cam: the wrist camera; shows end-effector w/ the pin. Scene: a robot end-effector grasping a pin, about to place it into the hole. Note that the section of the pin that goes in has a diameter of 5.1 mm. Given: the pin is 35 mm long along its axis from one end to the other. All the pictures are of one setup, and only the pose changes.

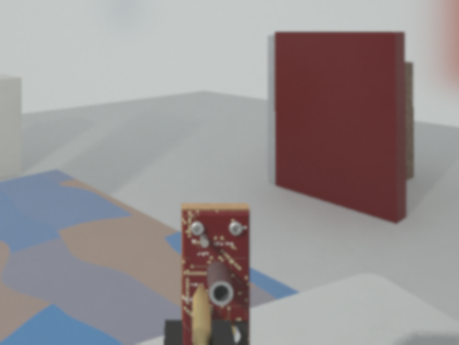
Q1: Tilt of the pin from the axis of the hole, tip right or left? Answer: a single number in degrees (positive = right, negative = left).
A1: +2

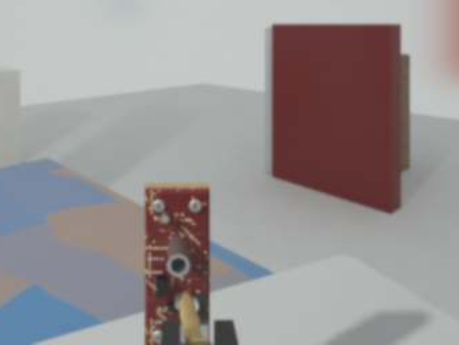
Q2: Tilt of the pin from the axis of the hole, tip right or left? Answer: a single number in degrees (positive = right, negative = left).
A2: -5

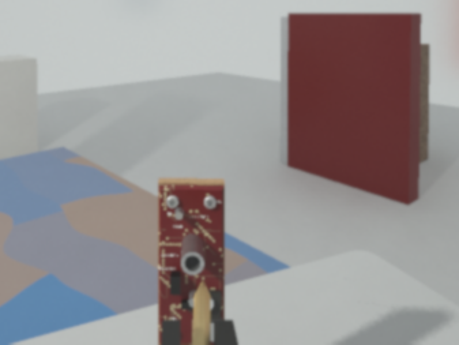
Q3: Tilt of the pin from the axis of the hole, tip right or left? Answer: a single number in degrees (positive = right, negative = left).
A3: +3

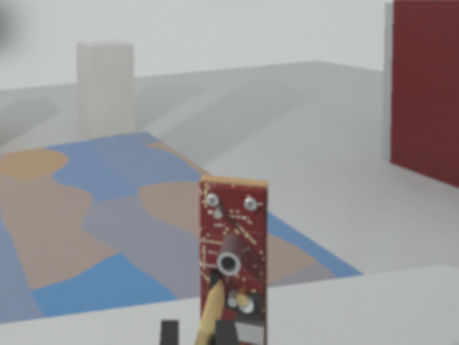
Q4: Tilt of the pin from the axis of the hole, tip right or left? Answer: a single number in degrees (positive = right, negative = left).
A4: +1

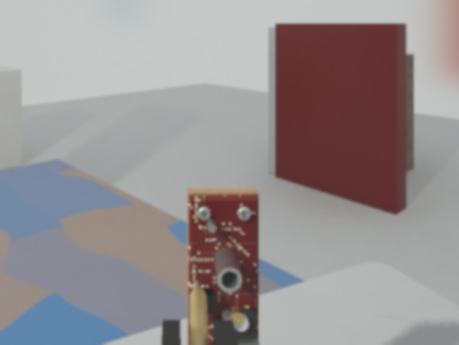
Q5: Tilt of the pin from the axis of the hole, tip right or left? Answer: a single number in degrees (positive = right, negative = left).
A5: +2
